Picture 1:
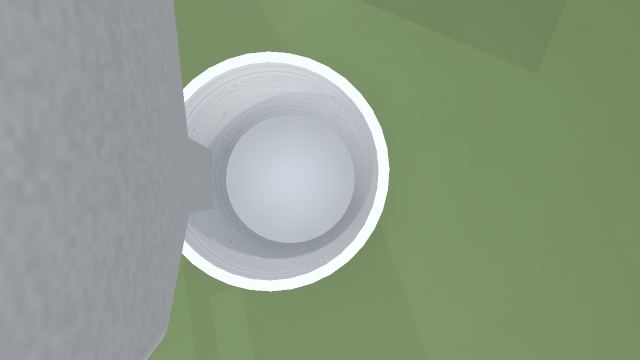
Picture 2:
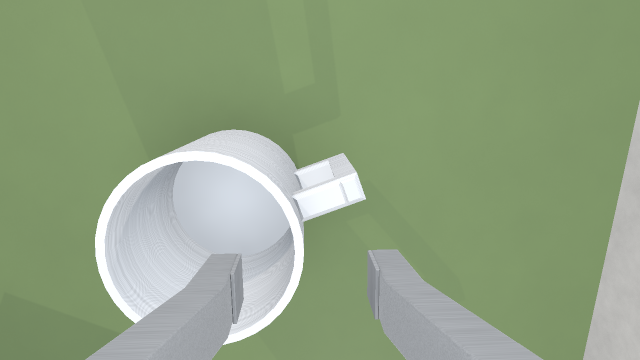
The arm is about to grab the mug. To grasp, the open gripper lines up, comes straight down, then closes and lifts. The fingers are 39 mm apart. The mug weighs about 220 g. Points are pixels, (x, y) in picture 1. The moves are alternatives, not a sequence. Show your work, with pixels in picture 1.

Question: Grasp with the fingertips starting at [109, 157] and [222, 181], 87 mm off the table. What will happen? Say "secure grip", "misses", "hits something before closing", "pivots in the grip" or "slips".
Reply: Way in: clear.
The fingers overlap it by 3 mm from their tips.
Width at the pads: 5 mm
Once gripped, the pads press on it about 5° from head-on.
Weight: about 220 g
Center of mass: [271, 180], 32 mm horizontally from the middle of where it's gripped
The pads can hold that.
Answer: secure grip

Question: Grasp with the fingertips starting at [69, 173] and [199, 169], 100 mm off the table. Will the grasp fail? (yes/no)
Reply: Way in: clear.
Between the pads: nothing. They close 10 mm short of it.
Answer: yes

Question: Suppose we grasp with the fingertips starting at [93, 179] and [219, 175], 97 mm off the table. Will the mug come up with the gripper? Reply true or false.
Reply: Way in: clear.
Between the pads: nothing. They close 6 mm short of it.
Answer: false

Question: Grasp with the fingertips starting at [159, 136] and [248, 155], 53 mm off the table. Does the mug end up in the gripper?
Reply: Way in: clear.
The fingers overlap it by 37 mm from their tips.
Width at the pads: 5 mm
Once gripped, the pads press on it about 5° from head-on.
Weight: about 220 g
Center of mass: [271, 180], 33 mm horizontally from the middle of where it's gripped
The pads can hold that.
Answer: Yes.

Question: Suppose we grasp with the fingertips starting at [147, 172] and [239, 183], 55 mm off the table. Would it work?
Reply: Way in: clear.
The fingers overlap it by 36 mm from their tips.
Width at the pads: 5 mm
Once gripped, the pads press on it about 5° from head-on.
Weight: about 220 g
Center of mass: [271, 180], 31 mm horizontally from the middle of where it's gripped
The pads can hold that.
Answer: Yes

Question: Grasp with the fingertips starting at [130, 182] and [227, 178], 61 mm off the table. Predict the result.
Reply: Way in: clear.
The fingers overlap it by 30 mm from their tips.
Width at the pads: 4 mm
Once gripped, the pads press on it about 5° from head-on.
Weight: about 220 g
Center of mass: [271, 180], 31 mm horizontally from the middle of where it's gripped
The pads can hold that.
Answer: It's held firmly, and lifts cleanly.

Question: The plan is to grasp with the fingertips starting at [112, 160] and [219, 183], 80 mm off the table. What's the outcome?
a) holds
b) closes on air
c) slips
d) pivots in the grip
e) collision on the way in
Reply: Way in: clear.
The fingers overlap it by 11 mm from their tips.
Width at the pads: 6 mm
Once gripped, the pads press on it about 5° from head-on.
Weight: about 220 g
Center of mass: [271, 180], 31 mm horizontally from the middle of where it's gripped
The pads can hold that.
Answer: a

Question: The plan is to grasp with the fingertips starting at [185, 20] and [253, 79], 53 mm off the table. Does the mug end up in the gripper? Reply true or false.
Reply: Way in: a finger hits the mug at [220, 65].
Answer: false
